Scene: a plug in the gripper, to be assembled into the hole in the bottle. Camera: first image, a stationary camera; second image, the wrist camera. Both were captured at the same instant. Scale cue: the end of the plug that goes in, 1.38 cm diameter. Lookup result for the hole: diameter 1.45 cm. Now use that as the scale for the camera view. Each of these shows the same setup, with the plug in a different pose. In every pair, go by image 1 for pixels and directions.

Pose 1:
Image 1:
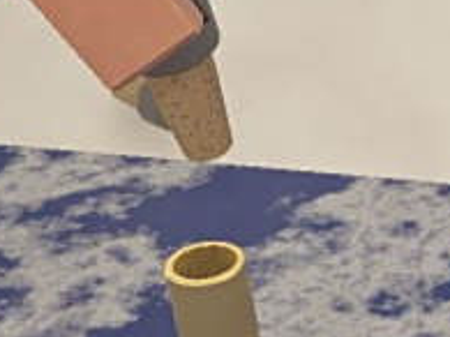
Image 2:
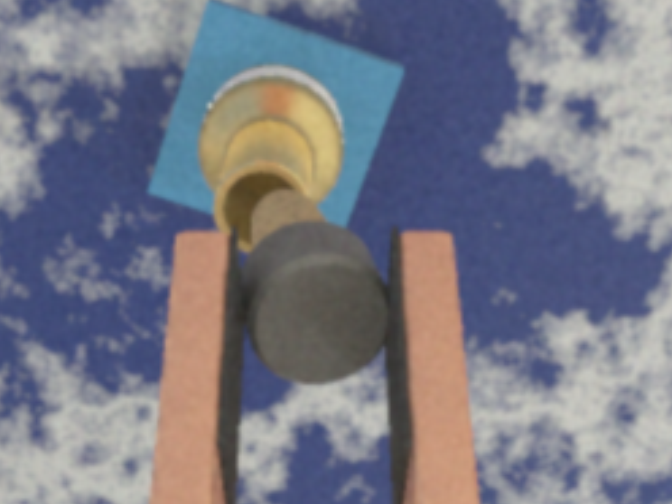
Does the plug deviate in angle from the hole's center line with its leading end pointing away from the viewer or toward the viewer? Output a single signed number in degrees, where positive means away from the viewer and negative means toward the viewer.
7
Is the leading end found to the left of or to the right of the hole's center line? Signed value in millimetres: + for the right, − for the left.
5.4
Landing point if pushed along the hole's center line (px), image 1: [232, 274]
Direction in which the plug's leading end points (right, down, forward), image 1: [0.17, 0.69, 0.70]

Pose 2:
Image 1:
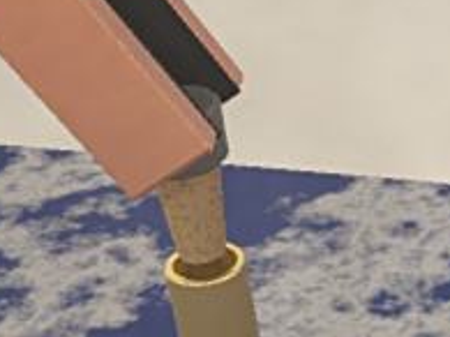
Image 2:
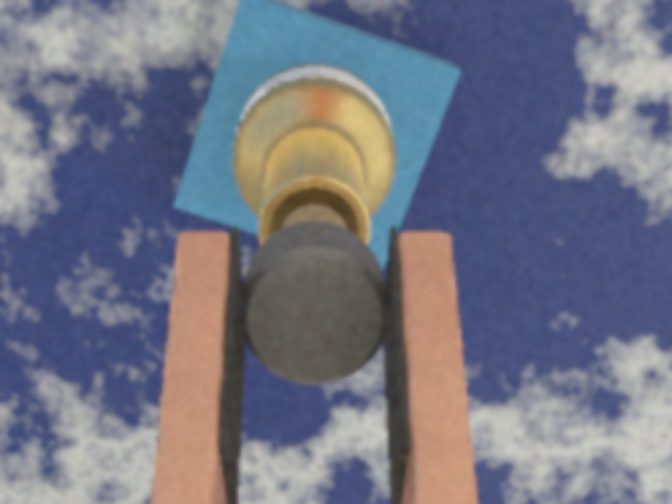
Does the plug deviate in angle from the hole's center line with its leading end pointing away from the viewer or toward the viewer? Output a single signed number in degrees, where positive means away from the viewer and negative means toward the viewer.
0
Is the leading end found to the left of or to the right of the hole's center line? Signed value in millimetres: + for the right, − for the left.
0.0
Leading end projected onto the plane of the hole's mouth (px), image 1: [204, 262]
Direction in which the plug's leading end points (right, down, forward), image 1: [0.06, 0.80, 0.60]

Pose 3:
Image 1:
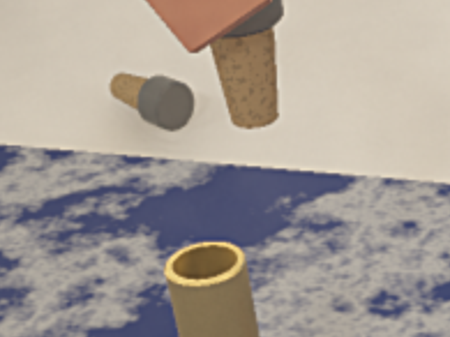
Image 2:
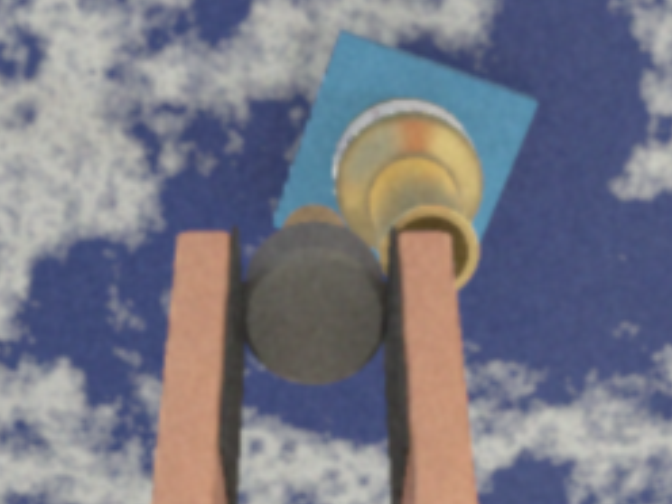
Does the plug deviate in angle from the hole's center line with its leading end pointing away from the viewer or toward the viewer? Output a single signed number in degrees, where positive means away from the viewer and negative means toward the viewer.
0
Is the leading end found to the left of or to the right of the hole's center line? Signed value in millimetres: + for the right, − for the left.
16.5
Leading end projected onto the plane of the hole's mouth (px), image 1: [270, 213]
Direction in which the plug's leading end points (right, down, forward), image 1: [0.06, 0.80, 0.60]

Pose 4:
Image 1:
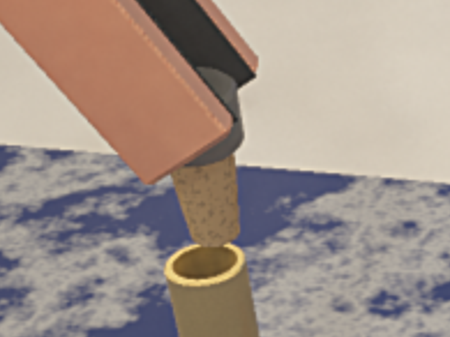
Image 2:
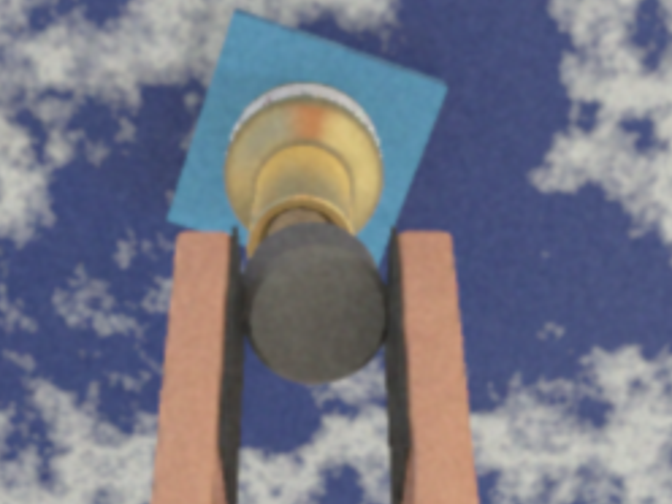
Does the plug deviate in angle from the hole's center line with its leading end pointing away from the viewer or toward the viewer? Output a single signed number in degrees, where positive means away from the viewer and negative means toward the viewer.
5
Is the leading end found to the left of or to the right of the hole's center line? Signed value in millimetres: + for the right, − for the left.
3.5
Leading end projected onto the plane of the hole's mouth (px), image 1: [221, 261]
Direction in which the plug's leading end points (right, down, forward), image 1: [0.04, 0.75, 0.66]

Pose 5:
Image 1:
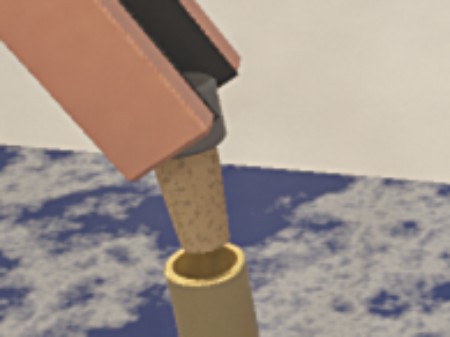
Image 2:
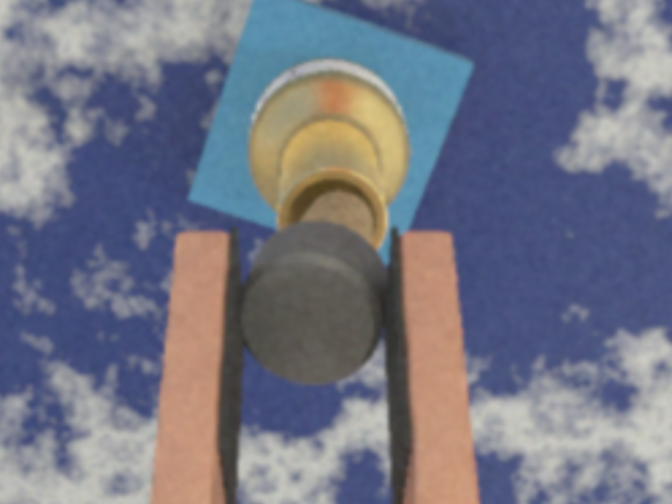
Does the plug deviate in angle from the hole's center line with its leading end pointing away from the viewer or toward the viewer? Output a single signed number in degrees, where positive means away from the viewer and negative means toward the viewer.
-9
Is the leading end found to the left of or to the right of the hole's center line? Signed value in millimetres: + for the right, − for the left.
1.1
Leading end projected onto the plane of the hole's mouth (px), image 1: [210, 264]
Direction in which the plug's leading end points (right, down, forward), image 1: [0.14, 0.87, 0.47]
